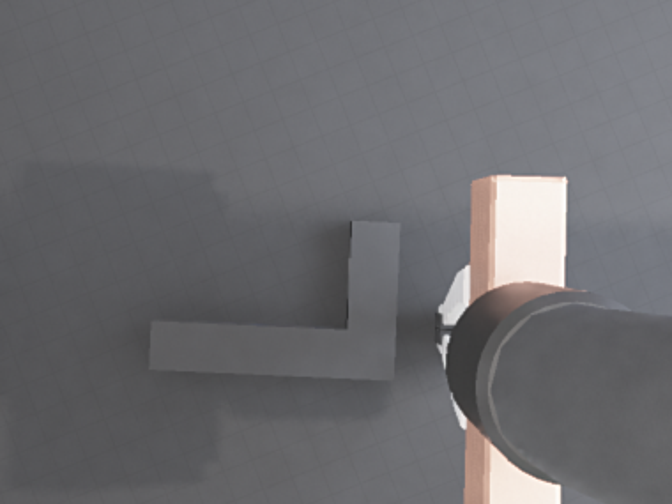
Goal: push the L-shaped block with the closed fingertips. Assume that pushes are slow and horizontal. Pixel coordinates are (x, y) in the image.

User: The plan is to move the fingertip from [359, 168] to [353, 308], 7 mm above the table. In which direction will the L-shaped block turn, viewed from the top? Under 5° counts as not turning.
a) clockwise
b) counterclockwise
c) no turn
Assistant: a
